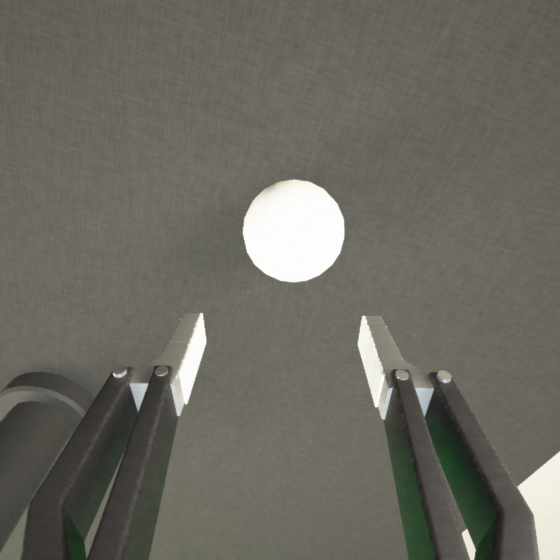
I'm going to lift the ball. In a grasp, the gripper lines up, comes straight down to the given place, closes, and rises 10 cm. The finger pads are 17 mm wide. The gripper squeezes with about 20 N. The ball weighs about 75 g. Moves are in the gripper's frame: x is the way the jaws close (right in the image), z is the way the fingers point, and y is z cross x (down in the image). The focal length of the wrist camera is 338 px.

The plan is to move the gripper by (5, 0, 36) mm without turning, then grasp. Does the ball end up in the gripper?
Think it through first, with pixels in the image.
Open fingertips: (226, 288) and (356, 289)
Their height above the table: 65 mm
Way in: clear.
Between the pads: nothing. They close 6 mm short of it.
Answer: No.
